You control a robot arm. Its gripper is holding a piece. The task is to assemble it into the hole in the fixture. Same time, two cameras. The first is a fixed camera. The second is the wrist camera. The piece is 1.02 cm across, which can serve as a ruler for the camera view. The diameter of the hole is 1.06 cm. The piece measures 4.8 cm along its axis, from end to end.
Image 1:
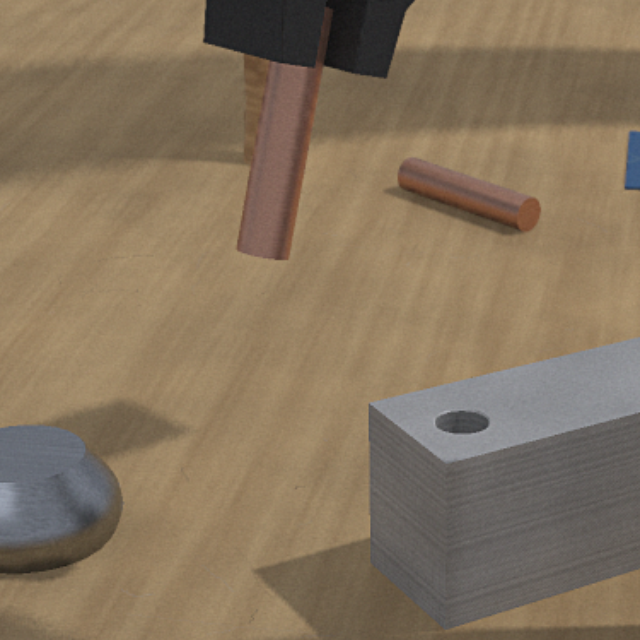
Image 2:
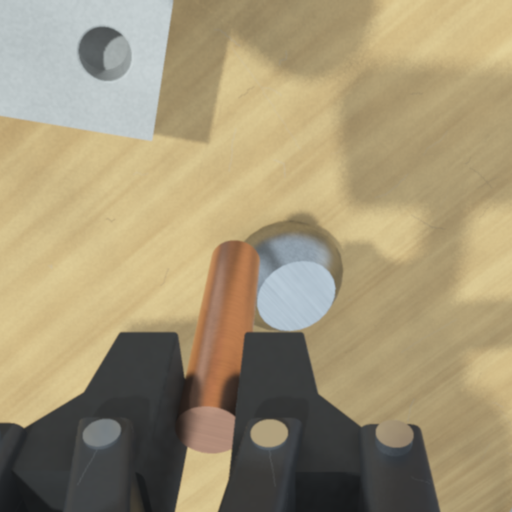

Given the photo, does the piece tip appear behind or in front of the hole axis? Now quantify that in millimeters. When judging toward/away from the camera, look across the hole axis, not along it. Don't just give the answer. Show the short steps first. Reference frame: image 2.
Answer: Image 2: tip at [235, 261], hole at [105, 54]
Image 1: tip at [262, 253], hole at [462, 421]
Let g be the gap along the axis, d the offset away from image 2's camera, and s the offset to the right in image 2
s ≈ 9.4 mm
In image 2 it looks 42.5 mm out along the axis: 0.22 g + 0.97 d - 0.14 s = 42.5
In image 1 it looks 31.6 mm out along the axis: 0.9 g + 0.21 d - 0.39 s = 31.6
Solving: g = 30.2 mm, d = 38.3 mm
Answer: Behind, 38.3 mm
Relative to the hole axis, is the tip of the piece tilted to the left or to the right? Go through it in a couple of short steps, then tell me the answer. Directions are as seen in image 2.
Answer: Tip at [235, 261]
30 mm back along its center line: [221, 353]
If it were straight, that would be at [273, 344]
The difference has a component of 52.0 px to the left
At about 5.82 px/mm, that's 52.0 / 5.82 = 8.9 mm
Its tail end leans asin(8.9 / 30) = 17° that way, so its tip points to the right
Answer: Right
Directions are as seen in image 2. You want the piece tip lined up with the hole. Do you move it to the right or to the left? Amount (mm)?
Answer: Left, 9.4 mm
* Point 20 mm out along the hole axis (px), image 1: [462, 326]
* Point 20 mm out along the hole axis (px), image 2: [112, 80]
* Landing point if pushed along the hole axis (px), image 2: [209, 202]
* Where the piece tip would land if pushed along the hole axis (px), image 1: [267, 395]
